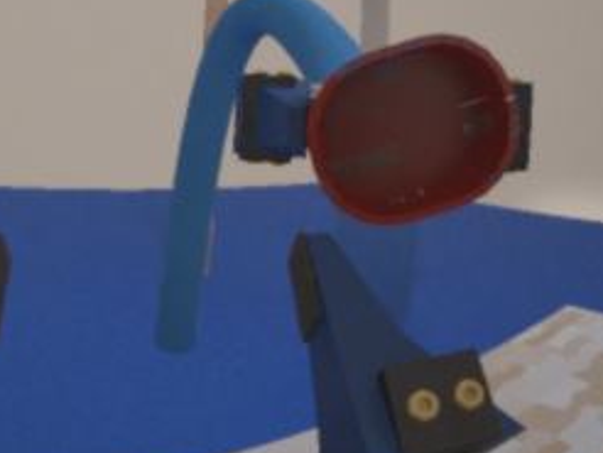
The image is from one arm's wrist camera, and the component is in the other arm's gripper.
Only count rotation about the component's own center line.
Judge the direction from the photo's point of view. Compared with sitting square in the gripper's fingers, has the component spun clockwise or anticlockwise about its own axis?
anticlockwise
